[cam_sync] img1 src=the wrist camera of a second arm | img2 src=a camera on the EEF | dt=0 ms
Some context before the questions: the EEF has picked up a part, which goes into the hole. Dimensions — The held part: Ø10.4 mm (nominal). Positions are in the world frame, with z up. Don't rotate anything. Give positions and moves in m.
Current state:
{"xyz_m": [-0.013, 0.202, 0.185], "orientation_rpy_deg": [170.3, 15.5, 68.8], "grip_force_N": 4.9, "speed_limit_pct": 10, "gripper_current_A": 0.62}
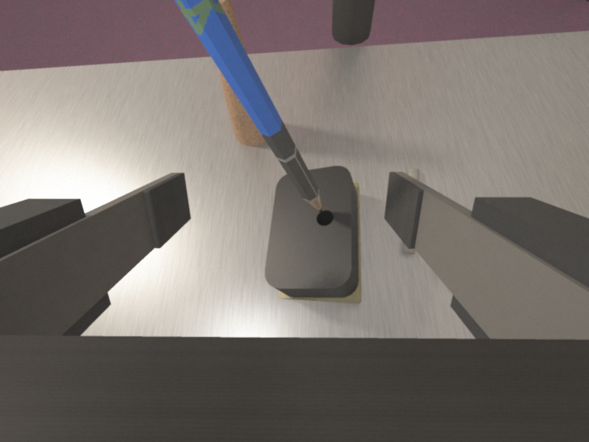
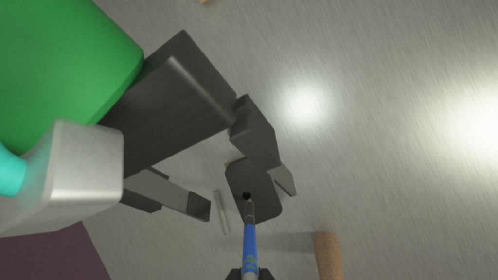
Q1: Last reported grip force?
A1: 4.9 N
